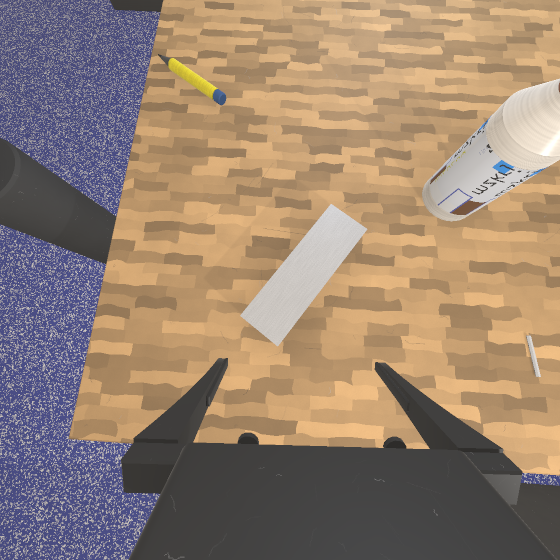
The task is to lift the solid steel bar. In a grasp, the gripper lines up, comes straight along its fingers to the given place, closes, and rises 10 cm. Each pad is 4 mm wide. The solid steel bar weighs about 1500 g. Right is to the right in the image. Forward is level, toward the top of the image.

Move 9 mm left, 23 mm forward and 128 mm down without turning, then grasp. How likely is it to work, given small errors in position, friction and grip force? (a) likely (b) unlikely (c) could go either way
b

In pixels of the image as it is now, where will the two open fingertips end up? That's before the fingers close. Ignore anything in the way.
(246, 322) and (315, 323)

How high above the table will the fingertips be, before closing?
7 mm

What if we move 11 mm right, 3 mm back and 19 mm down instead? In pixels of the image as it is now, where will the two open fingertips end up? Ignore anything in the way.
(255, 364) and (382, 367)

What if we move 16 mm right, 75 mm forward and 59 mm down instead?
(268, 250) and (358, 252)

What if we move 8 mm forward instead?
(228, 345) and (373, 348)

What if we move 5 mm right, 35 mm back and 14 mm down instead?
(241, 430) and (379, 434)

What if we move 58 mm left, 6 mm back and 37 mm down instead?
(146, 364) and (258, 367)

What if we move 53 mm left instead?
(116, 361) and (262, 365)

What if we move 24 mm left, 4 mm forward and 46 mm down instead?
(207, 347) and (311, 350)
